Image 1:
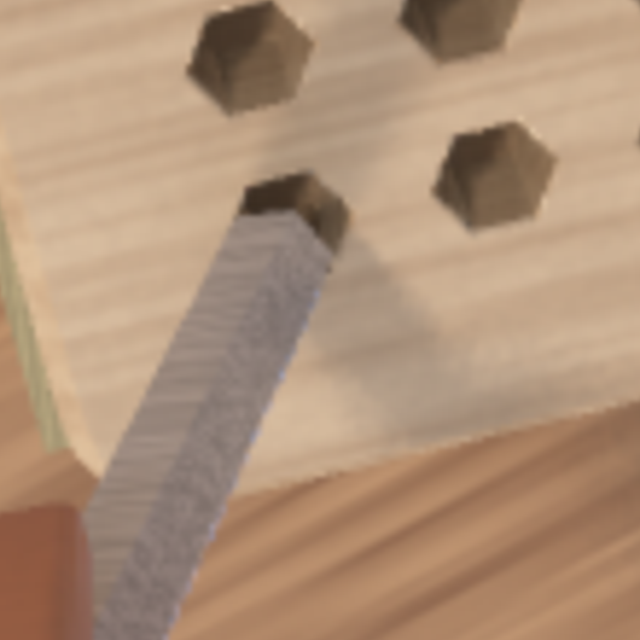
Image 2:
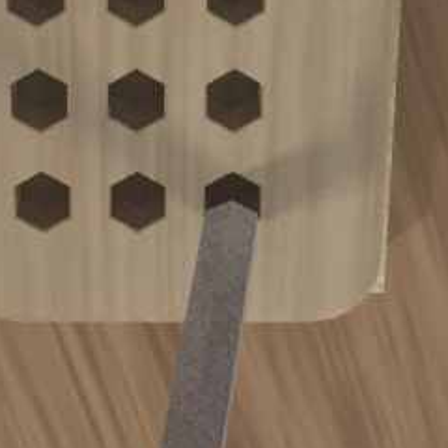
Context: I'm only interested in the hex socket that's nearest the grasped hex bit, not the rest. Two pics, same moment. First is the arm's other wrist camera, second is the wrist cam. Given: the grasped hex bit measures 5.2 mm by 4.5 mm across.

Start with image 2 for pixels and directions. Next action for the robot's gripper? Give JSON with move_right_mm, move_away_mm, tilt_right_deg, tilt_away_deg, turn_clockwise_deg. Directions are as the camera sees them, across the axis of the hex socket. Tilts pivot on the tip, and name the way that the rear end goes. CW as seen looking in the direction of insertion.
{"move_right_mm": 0.2, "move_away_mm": -0.9, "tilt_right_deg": 9, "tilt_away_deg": -16, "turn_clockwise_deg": 0}
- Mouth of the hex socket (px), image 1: (290, 228)
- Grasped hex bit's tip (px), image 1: (276, 259)
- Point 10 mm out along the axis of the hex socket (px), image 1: (321, 342)
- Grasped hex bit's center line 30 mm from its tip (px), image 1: (114, 598)
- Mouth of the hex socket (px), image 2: (232, 202)
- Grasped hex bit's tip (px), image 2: (232, 222)
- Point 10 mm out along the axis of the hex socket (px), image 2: (236, 245)
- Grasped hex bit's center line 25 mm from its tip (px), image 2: (197, 424)
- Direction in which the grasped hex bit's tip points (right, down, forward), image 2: [0.13, -0.71, 0.69]
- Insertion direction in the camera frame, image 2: [0.00, -0.48, 0.88]
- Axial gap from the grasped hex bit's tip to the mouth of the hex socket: 2.4 mm
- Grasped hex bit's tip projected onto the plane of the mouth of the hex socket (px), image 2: (231, 211)
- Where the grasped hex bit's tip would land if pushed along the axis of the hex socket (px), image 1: (269, 232)

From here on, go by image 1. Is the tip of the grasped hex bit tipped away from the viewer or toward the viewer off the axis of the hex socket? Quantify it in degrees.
Away, 8°

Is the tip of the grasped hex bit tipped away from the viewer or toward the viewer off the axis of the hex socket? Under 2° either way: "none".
Away
